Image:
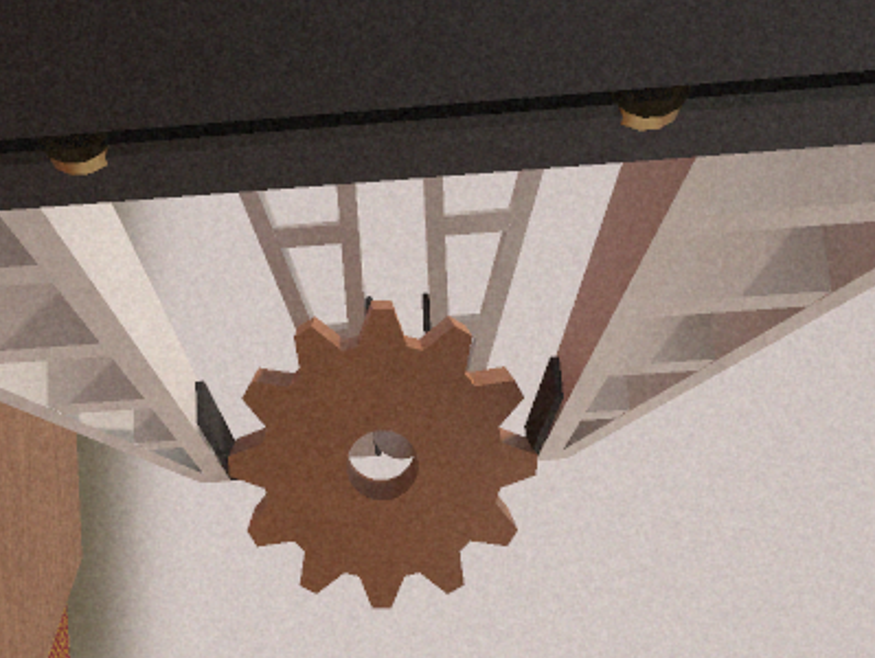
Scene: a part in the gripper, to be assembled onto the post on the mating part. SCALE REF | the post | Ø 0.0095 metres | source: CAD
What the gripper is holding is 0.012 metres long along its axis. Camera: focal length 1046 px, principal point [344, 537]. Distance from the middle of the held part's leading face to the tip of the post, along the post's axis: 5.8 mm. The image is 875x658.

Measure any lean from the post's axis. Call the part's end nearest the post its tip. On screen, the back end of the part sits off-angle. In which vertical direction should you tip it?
Up

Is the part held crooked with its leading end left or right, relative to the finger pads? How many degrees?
0 deg

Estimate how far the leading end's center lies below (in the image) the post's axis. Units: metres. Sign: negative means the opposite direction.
+0.002

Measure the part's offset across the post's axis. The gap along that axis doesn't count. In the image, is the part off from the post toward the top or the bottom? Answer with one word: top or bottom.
bottom

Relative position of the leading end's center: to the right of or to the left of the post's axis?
Left

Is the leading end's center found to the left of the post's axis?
Yes

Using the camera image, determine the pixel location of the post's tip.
[401, 430]

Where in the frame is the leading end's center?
[381, 447]

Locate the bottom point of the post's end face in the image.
[401, 459]

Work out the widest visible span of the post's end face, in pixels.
58

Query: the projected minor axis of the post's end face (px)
57

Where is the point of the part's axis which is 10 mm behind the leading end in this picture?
[382, 463]

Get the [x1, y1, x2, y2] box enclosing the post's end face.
[372, 401, 430, 459]

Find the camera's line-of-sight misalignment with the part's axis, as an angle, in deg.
14

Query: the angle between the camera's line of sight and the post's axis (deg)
6

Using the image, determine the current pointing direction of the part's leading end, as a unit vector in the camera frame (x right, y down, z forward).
[0.02, -0.33, 0.95]

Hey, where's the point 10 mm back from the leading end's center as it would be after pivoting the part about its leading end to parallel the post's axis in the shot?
[378, 455]

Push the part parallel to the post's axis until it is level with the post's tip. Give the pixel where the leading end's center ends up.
[382, 442]
